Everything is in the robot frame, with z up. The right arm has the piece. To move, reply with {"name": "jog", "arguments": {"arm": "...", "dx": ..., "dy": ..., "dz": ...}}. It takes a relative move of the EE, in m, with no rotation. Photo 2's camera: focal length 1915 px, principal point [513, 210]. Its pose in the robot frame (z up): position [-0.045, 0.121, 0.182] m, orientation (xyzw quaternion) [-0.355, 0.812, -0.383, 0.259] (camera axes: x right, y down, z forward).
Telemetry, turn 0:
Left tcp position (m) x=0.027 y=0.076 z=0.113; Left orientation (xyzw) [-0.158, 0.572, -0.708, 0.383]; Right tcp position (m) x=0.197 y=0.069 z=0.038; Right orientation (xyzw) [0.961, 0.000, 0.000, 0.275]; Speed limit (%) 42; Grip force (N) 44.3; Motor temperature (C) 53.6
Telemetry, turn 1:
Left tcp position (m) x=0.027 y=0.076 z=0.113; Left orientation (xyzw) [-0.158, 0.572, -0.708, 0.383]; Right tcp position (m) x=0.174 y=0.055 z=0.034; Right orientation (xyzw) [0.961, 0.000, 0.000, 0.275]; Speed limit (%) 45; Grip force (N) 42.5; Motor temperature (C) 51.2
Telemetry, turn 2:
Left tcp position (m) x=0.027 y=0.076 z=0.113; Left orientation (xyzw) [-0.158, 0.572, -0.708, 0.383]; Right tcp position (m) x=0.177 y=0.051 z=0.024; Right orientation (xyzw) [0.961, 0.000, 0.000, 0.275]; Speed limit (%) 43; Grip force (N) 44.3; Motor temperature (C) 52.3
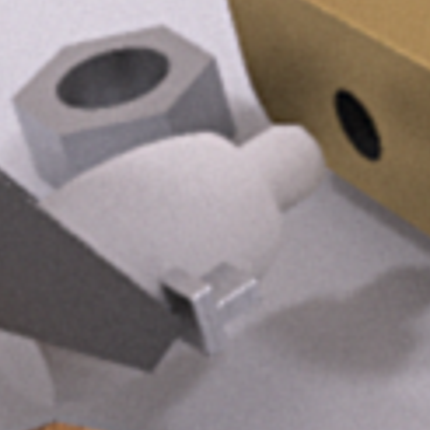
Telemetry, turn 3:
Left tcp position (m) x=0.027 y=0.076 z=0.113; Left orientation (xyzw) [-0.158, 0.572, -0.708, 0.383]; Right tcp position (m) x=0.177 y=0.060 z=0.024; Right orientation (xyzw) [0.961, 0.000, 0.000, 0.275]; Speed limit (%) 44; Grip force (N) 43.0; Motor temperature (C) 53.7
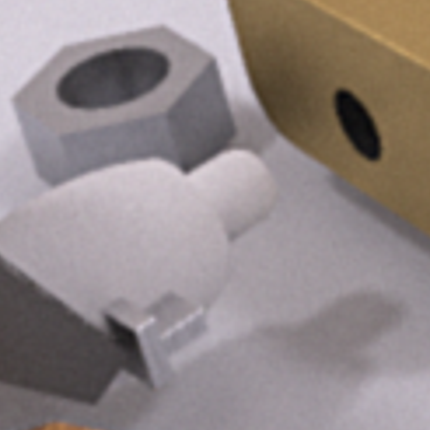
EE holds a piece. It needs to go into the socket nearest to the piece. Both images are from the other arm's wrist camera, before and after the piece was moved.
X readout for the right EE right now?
0.177 m
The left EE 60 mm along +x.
{"name": "jog", "arguments": {"arm": "left", "dx": 0.060, "dy": 0.000, "dz": 0.000}}
